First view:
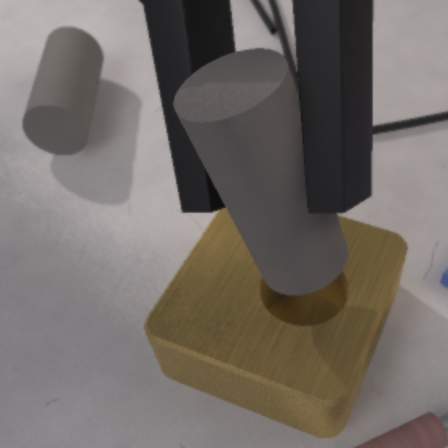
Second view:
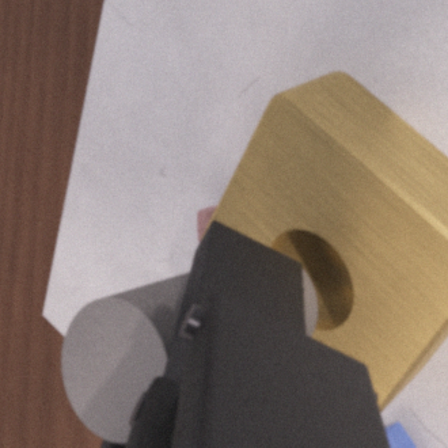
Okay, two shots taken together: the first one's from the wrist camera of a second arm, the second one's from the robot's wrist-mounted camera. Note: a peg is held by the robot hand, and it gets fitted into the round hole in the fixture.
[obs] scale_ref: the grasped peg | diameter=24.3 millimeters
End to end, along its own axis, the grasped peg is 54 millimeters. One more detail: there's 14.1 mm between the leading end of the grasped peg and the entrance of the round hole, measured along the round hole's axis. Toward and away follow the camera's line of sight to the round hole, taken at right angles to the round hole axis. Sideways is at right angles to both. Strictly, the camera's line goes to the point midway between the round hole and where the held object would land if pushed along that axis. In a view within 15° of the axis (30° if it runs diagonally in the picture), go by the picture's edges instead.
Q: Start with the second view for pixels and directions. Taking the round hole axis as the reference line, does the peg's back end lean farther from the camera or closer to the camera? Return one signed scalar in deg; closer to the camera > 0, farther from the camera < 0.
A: +16

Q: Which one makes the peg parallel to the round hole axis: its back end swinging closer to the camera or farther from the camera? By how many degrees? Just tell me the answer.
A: 16° farther

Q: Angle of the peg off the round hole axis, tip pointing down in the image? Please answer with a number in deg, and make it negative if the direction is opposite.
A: +7
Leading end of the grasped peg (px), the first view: [304, 259]
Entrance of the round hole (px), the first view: [304, 288]
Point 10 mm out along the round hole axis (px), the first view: [304, 267]
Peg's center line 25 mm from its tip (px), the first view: [275, 190]
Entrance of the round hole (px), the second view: [309, 279]
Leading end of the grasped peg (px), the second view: [271, 303]
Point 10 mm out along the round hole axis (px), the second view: [284, 297]
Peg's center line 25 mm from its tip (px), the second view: [208, 329]
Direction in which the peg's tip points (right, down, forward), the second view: [0.48, 0.07, 0.87]
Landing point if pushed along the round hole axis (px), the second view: [306, 278]
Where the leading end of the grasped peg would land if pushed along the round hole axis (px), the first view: [303, 289]
